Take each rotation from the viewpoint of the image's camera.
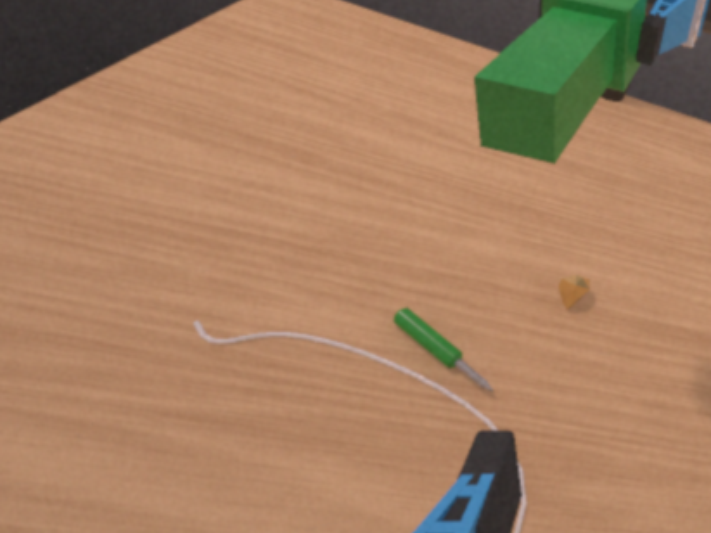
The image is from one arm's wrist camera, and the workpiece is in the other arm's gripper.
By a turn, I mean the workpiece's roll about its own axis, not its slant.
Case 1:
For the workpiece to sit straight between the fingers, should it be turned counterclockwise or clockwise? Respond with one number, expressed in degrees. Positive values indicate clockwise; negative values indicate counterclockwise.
+5

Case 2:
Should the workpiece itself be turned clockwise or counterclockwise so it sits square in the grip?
Clockwise
